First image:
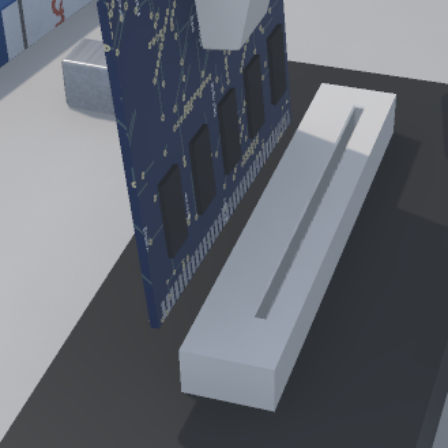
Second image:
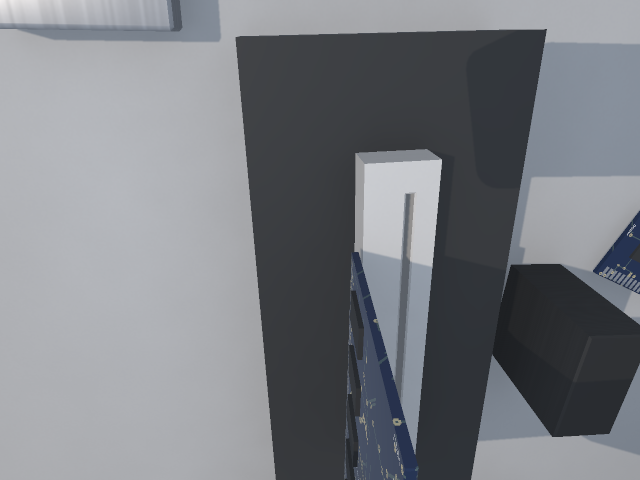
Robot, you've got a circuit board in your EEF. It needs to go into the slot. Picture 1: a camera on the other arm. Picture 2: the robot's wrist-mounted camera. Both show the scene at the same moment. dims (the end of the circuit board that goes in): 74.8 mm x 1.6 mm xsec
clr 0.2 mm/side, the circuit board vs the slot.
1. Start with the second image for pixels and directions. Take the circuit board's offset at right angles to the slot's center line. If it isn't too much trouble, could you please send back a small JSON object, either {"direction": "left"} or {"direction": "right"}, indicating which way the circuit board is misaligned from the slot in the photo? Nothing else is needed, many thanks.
{"direction": "left"}
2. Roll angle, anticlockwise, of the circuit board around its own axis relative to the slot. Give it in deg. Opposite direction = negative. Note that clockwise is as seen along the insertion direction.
-2
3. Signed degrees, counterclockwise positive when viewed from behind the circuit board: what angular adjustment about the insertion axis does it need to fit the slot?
+2
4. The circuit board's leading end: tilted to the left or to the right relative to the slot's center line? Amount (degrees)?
Right, 4°
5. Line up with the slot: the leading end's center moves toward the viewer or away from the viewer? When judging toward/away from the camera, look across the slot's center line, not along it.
Toward
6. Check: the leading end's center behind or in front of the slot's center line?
Behind
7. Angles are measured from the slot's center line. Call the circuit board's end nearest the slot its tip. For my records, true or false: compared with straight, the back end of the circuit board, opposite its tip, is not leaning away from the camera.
True
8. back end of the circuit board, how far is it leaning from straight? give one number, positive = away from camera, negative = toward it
-3°
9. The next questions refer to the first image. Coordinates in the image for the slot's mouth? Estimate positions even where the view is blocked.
(315, 200)
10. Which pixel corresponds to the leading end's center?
(229, 213)
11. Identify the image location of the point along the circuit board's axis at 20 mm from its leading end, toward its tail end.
(218, 121)
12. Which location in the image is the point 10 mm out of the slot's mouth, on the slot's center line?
(316, 157)
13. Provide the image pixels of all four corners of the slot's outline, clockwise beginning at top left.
(354, 108), (362, 109), (267, 313), (256, 311)
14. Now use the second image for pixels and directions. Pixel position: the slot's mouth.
(401, 332)
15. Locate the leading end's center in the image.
(350, 382)
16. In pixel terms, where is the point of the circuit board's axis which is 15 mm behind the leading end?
(356, 425)
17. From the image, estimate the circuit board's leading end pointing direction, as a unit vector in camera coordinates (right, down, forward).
[-0.04, -0.39, 0.92]
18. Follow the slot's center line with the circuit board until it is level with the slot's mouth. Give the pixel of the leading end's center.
(348, 376)
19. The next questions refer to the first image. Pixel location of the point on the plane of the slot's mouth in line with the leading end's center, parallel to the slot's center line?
(229, 223)
